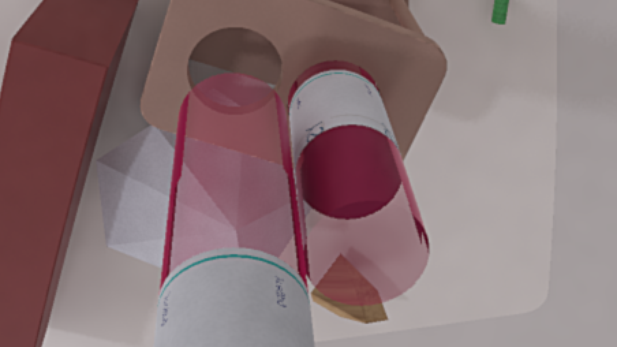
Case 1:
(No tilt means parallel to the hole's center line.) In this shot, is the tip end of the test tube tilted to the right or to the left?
It's tilted to the left.
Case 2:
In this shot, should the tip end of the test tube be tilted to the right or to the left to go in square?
It should be tilted to the right.
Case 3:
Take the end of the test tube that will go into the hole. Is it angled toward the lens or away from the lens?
Toward the lens
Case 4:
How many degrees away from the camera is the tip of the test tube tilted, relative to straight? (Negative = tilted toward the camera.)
-3°
